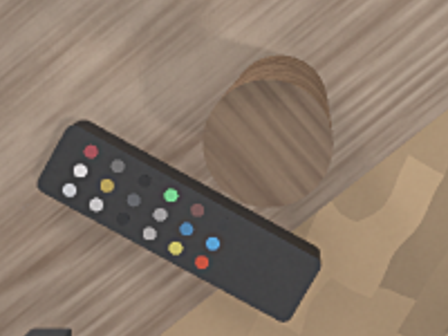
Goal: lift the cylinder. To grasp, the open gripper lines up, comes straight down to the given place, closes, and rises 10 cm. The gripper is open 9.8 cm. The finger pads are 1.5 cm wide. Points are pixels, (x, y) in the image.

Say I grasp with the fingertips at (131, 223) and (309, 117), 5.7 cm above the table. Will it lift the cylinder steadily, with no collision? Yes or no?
No
